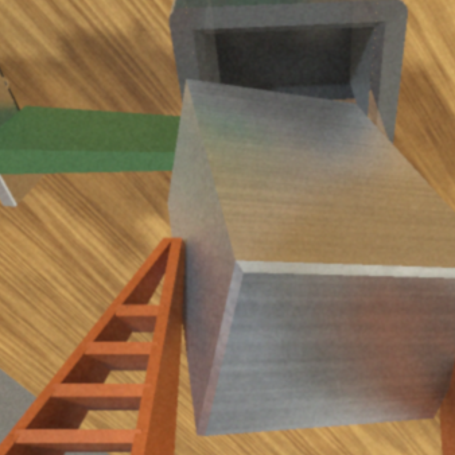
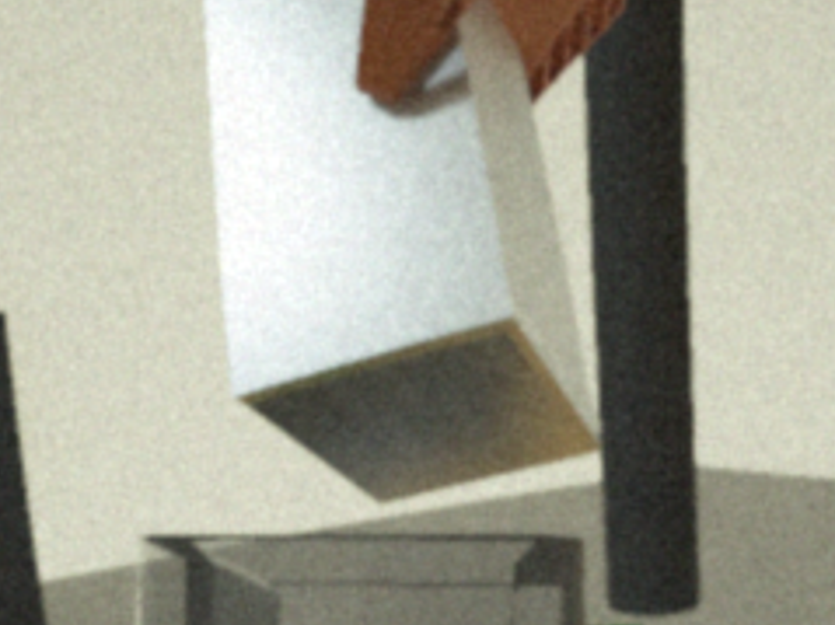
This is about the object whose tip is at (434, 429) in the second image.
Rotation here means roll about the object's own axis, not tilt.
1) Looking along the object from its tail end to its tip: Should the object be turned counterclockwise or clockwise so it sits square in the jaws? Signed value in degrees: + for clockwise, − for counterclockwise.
-14
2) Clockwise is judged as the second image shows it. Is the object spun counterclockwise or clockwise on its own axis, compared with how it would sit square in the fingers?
Counterclockwise
